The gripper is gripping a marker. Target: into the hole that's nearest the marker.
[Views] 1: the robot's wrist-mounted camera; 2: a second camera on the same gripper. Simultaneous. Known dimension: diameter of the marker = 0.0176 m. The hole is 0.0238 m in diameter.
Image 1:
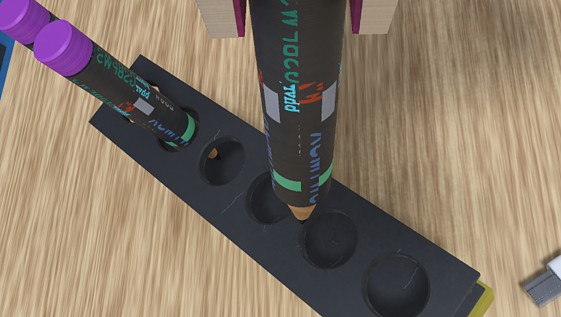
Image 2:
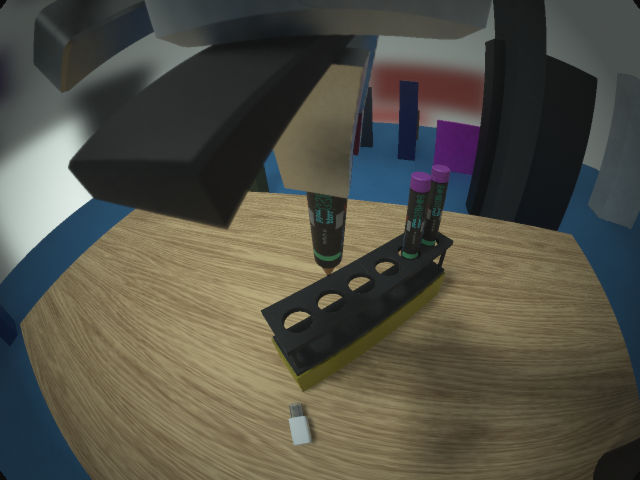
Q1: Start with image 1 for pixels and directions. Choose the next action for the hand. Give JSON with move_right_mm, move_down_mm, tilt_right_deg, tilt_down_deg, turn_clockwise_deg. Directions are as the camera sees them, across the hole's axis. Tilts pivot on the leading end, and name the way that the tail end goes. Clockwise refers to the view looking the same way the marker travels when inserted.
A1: {"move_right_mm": -0.2, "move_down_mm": -0.8, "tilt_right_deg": -20, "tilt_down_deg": 9, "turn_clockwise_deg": 0}
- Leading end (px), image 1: (302, 222)
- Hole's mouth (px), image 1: (327, 237)
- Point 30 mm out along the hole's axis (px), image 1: (301, 219)
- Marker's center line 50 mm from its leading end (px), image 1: (300, 148)
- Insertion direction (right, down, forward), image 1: [0.37, 0.36, 0.86]
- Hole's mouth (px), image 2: (331, 300)
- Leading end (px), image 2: (328, 275)
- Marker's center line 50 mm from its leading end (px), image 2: (328, 240)
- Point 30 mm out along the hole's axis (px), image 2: (329, 275)
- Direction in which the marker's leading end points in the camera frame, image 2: [0.04, 0.52, 0.86]
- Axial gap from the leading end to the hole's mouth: 30 mm
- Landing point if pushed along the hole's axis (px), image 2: (330, 300)
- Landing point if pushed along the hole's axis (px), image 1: (328, 239)

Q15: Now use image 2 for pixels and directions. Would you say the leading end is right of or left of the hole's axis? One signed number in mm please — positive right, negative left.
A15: -1

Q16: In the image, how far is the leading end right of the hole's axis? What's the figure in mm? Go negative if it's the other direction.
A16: -1
